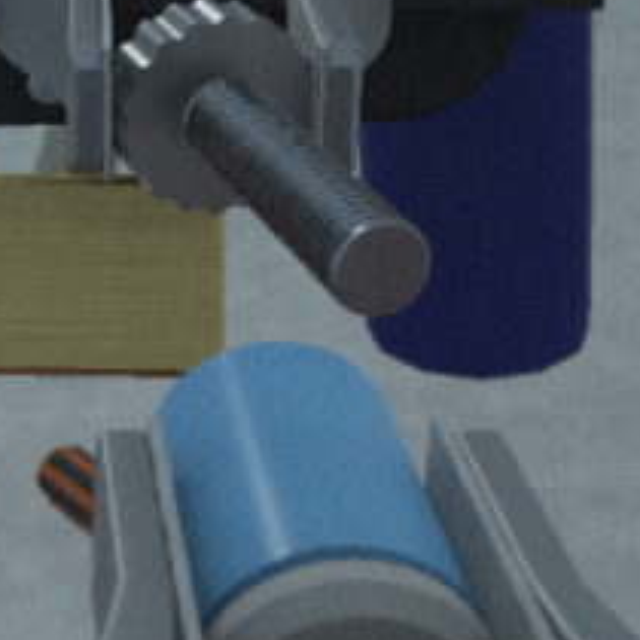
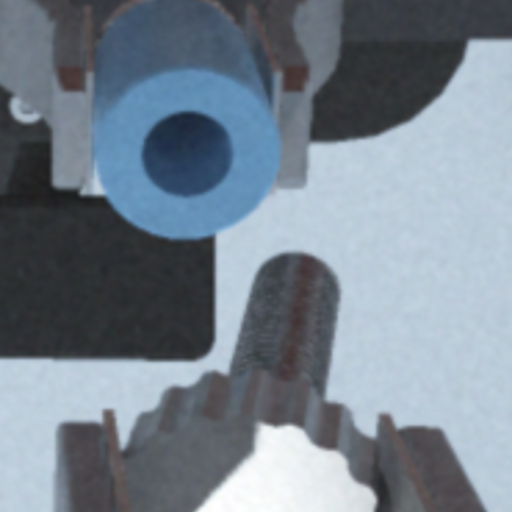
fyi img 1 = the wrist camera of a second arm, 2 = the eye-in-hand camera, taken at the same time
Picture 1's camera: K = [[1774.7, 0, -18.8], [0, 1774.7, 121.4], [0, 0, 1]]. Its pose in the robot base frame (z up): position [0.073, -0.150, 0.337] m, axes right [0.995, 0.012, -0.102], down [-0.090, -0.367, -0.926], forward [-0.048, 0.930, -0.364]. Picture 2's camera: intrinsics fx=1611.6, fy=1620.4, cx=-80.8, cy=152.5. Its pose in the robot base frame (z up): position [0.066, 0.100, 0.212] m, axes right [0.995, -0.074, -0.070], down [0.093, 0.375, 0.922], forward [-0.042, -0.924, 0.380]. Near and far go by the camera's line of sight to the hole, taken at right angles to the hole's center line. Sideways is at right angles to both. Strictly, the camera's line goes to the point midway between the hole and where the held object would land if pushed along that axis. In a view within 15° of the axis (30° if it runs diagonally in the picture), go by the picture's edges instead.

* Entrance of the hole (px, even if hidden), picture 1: (269, 451)
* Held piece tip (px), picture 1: (382, 270)
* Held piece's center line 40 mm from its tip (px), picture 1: (202, 98)
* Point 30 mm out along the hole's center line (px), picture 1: (215, 271)
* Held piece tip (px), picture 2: (296, 289)
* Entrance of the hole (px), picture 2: (187, 154)
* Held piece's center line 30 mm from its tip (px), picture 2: (260, 458)
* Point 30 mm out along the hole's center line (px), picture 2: (213, 289)
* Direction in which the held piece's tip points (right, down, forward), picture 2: [0.30, -0.34, 0.89]
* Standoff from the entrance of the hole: 10.1 mm
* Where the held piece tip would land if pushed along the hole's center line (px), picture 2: (282, 245)
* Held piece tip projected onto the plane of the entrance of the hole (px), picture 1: (413, 332)

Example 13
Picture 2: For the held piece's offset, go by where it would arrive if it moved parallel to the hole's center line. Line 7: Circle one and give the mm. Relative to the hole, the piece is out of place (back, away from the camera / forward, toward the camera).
Back, away from the camera, 11.3 mm

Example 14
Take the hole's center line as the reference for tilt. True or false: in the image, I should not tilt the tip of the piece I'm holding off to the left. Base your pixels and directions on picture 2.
False

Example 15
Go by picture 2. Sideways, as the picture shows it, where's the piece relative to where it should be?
Too far right

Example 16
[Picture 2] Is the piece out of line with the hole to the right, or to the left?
right
